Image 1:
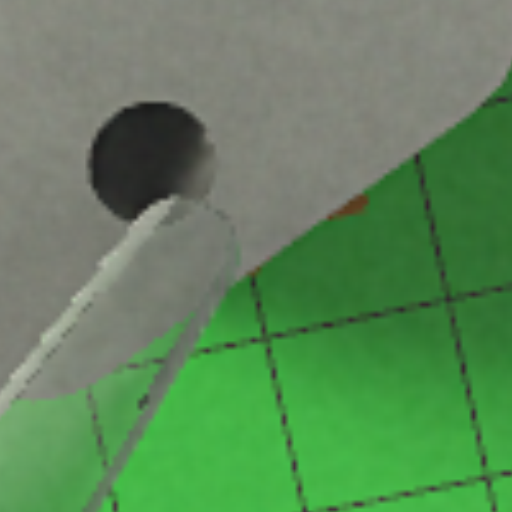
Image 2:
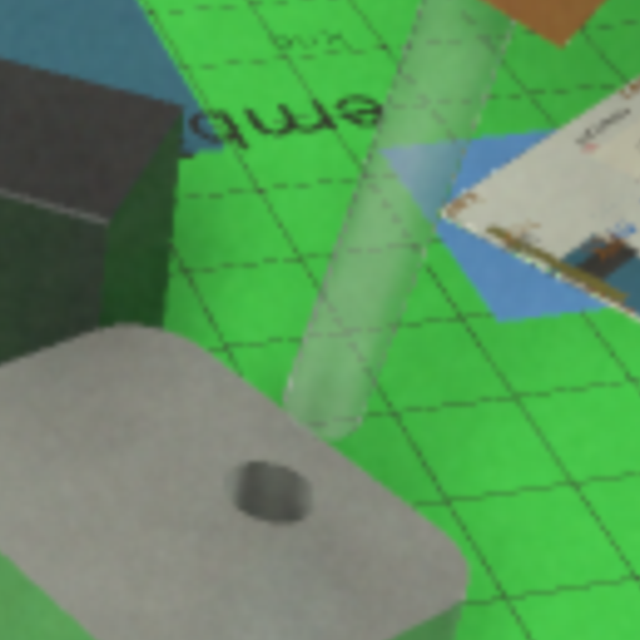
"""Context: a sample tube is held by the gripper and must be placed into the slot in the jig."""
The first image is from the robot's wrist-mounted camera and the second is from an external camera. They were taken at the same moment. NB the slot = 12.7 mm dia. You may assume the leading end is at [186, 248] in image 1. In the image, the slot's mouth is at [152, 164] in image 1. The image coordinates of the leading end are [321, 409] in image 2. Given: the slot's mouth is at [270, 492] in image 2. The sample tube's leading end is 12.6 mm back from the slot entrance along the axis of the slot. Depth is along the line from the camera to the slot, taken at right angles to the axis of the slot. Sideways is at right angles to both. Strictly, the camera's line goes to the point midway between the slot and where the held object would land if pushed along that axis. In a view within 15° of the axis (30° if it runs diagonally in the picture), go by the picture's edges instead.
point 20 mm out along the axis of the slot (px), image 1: [179, 219]
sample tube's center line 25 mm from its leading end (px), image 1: [130, 330]
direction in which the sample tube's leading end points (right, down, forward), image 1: [0.32, -0.14, 0.94]
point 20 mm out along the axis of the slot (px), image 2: [295, 367]
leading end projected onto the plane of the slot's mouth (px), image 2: [304, 487]
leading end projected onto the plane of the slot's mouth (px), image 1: [169, 212]
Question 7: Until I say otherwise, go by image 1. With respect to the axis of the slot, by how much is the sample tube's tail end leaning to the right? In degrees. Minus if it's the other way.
-17
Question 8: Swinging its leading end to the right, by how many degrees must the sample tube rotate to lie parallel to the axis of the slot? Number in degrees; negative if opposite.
-17
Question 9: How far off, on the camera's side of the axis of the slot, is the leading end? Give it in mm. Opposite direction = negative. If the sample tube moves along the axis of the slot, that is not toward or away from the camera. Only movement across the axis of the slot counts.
-5.2
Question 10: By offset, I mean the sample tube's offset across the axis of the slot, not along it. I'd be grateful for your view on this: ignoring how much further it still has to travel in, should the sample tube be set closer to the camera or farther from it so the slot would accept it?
closer
